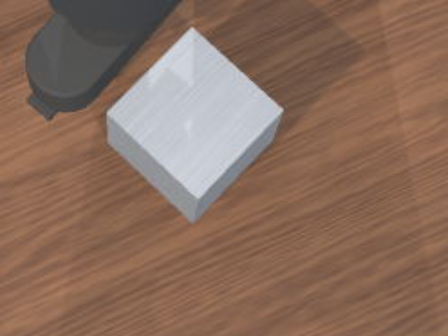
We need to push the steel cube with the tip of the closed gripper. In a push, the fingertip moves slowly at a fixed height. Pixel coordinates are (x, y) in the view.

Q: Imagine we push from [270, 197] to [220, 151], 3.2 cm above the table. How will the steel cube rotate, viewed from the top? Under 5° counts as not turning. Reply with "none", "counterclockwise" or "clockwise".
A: none
